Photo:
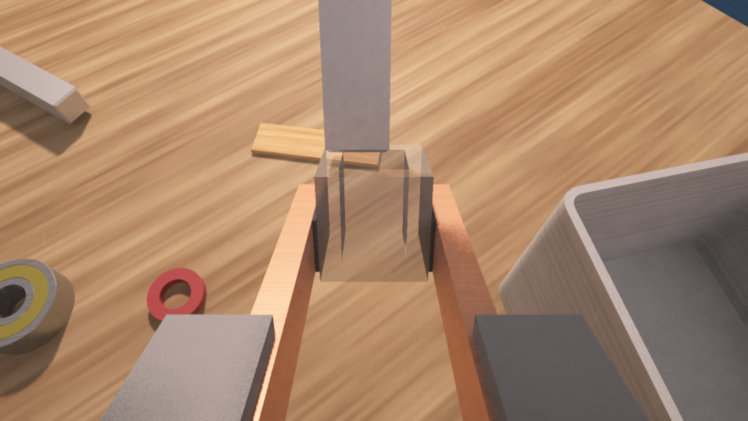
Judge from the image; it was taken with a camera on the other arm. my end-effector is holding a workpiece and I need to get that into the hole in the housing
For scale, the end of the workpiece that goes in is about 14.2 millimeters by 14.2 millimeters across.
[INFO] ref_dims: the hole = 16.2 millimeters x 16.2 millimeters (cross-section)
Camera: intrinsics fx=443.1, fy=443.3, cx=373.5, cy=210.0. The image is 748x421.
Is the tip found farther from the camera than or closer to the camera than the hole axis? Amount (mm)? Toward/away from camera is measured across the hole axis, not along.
closer, 2.9 mm

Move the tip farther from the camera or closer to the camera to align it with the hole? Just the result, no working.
farther

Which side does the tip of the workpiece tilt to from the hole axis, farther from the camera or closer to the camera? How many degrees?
0.0°

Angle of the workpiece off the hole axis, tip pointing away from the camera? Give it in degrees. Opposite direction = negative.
0.0
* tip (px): (358, 145)
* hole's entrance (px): (373, 159)
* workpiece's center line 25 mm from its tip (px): (356, 30)
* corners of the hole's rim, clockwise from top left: (343, 149), (404, 149), (409, 169), (338, 169)
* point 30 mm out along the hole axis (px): (373, 26)
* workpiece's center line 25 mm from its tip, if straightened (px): (356, 30)
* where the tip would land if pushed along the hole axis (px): (358, 162)
